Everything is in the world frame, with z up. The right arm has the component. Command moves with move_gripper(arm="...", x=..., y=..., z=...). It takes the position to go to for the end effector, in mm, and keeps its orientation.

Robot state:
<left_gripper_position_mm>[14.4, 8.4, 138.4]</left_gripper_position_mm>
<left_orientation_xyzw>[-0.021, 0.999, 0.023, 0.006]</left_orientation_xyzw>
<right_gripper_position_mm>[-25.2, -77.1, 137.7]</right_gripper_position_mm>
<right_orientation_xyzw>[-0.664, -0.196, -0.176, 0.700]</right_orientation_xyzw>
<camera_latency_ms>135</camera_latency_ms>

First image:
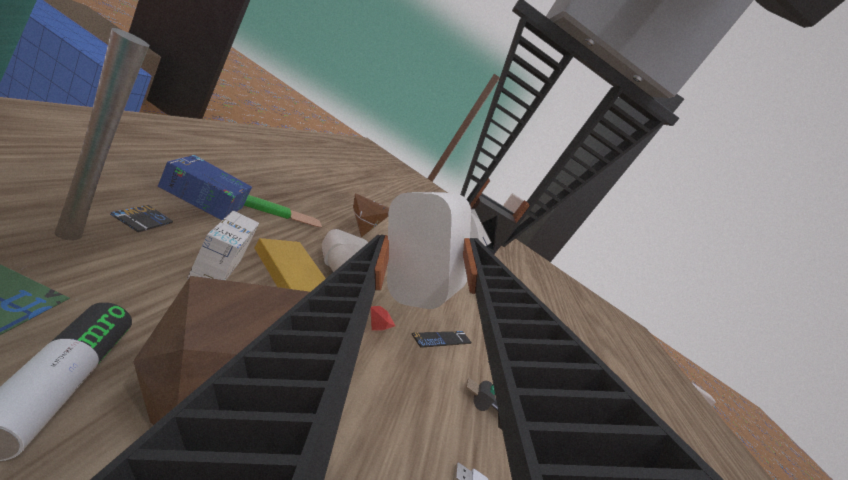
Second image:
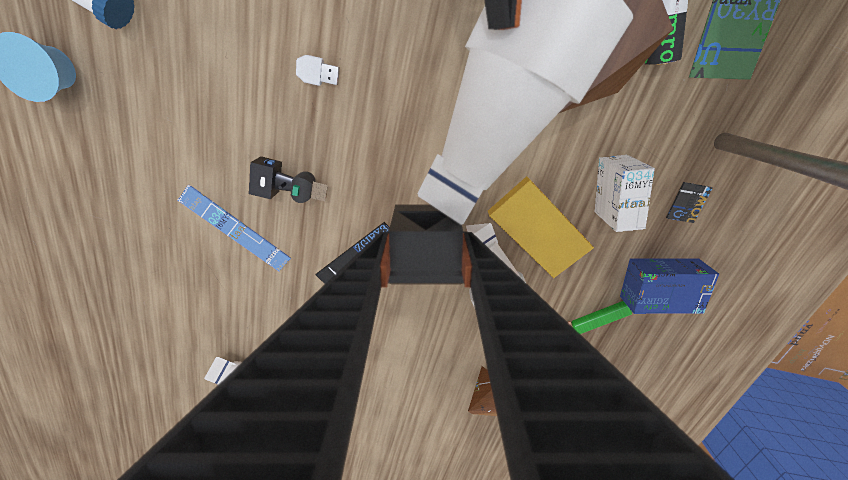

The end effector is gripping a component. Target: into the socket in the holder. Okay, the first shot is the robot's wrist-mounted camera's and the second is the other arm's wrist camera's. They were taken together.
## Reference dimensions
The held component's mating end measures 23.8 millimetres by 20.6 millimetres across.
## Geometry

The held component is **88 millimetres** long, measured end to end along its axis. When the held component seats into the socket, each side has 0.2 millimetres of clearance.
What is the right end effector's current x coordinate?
-25.2
